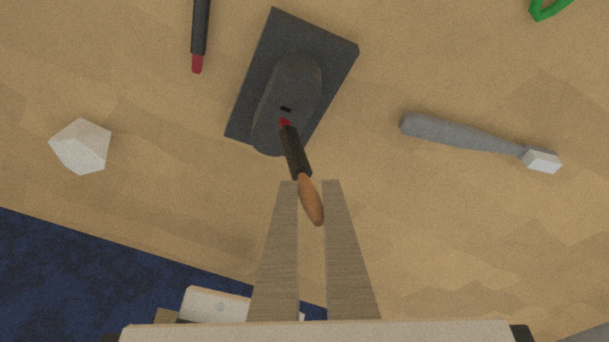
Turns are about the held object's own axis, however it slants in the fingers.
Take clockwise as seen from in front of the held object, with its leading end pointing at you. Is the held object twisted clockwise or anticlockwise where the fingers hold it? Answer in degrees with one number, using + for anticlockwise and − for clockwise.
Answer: 30
